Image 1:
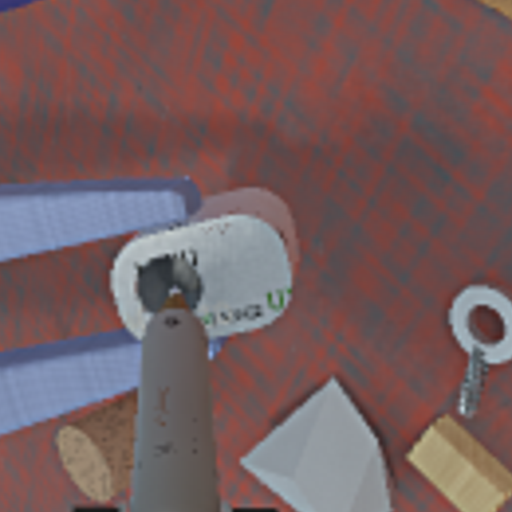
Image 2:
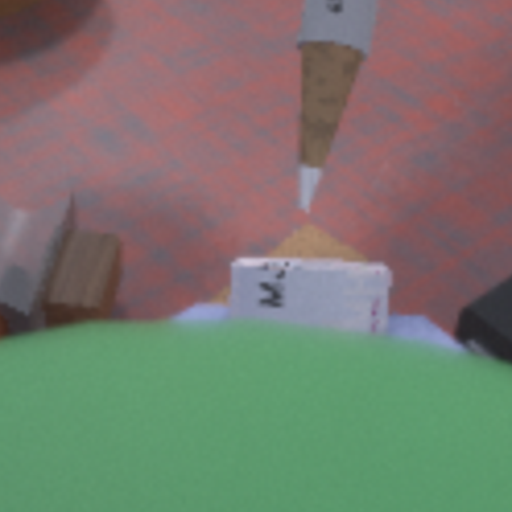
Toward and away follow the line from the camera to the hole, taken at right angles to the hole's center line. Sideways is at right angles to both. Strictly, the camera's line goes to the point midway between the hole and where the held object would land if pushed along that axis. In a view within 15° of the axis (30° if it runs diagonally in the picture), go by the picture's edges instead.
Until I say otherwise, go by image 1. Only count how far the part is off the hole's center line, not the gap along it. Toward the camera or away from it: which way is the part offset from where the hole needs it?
Toward
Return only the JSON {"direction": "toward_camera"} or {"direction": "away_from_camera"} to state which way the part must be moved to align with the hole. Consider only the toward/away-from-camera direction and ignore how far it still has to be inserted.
{"direction": "away_from_camera"}
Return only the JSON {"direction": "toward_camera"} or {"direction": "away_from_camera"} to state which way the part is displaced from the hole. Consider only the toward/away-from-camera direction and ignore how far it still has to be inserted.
{"direction": "toward_camera"}
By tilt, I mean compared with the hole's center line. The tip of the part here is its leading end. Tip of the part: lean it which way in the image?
Right
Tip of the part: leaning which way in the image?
Left
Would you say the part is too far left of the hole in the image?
No
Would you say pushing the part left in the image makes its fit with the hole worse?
No
